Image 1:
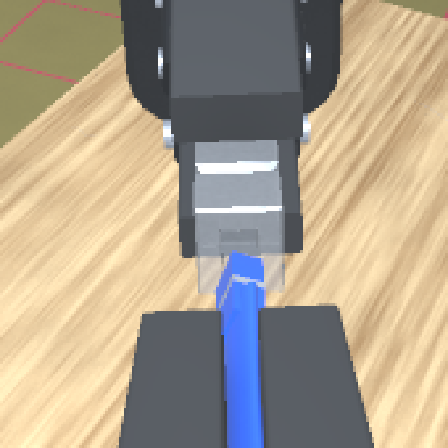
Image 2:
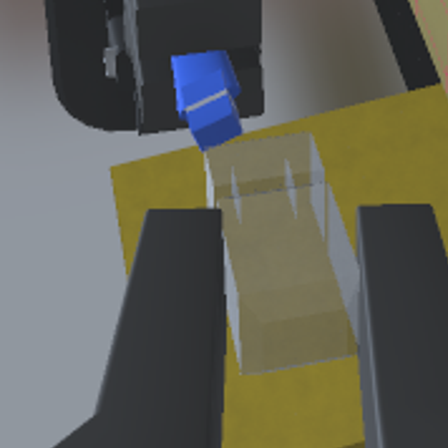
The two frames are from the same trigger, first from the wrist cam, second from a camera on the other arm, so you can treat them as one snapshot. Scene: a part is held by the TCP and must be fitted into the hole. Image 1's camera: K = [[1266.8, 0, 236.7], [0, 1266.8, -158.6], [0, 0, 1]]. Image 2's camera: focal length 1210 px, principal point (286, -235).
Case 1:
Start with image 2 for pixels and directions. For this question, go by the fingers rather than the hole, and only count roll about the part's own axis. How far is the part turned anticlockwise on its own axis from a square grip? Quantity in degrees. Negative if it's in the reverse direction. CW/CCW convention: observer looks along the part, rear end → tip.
-21
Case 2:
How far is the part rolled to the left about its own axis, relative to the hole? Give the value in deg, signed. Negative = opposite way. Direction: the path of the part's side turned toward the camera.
21
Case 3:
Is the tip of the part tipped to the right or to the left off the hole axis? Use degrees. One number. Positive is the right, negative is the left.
0
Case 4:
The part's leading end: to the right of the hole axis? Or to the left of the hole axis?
Left
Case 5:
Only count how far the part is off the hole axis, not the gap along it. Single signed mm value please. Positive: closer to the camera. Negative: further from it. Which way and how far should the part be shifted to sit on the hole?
-1
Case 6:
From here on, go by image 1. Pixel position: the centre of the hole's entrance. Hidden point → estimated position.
(240, 252)
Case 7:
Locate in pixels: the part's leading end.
(238, 273)
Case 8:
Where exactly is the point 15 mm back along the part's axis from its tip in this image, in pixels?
(242, 378)
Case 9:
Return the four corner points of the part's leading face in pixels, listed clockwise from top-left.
(231, 249), (262, 258), (245, 296), (215, 288)
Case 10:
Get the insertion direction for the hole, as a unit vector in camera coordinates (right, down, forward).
[-0.02, -0.36, 0.93]
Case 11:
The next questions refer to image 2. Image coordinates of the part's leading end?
(217, 133)
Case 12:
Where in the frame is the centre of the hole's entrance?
(258, 173)
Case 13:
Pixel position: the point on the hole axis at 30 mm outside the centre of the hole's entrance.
(217, 26)
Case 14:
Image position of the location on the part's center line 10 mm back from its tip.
(204, 83)
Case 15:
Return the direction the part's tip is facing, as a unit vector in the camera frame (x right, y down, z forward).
[0.21, 0.36, -0.91]
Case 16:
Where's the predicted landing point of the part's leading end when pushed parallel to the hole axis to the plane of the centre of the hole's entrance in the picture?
(227, 176)
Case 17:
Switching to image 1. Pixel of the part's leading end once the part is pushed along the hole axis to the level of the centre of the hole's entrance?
(237, 227)
